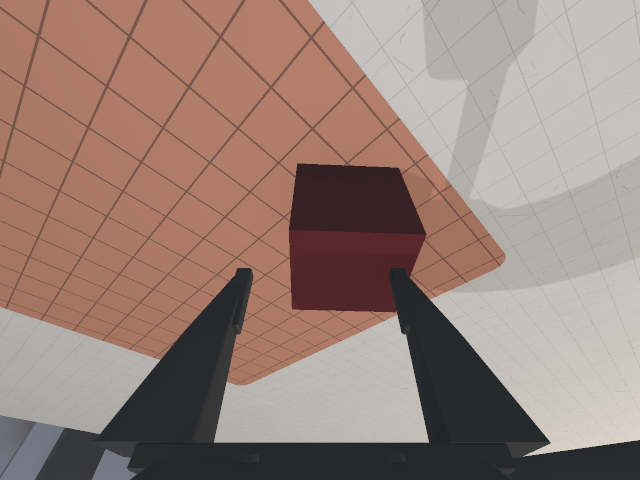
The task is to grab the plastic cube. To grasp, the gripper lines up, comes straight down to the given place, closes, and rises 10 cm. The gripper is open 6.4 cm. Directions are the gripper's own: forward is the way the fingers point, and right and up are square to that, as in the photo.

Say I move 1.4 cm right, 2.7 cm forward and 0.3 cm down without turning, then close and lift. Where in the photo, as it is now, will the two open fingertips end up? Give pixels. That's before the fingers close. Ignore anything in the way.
(288, 239) and (405, 238)

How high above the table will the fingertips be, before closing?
3.1 cm

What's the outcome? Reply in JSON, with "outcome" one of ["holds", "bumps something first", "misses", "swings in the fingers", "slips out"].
{"outcome": "holds"}
